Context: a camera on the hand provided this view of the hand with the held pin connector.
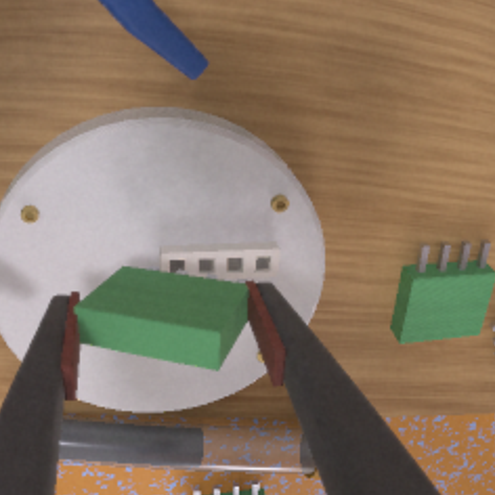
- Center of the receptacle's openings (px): [220, 265]
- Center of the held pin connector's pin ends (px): [197, 276]
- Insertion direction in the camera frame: [-0.03, -0.56, 0.83]
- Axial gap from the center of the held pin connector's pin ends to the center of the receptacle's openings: 8 mm
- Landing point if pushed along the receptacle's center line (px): [194, 260]

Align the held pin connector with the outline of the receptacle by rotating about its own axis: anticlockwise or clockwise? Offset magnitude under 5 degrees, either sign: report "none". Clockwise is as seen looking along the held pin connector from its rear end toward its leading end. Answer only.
none

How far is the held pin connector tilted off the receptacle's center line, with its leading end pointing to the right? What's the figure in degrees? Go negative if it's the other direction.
22

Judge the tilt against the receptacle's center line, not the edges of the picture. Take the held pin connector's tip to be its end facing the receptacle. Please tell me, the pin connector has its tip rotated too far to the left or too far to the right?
Too far to the right.

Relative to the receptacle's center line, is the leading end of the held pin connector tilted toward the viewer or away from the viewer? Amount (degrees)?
Away, 16 degrees

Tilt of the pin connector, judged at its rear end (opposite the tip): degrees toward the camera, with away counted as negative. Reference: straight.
16°

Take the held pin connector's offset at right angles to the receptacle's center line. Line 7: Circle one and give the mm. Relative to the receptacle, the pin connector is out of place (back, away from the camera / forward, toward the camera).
Forward, toward the camera, 4 mm

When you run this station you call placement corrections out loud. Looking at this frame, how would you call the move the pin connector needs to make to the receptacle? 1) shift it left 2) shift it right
2

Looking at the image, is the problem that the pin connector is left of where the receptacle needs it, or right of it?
It's left of it.
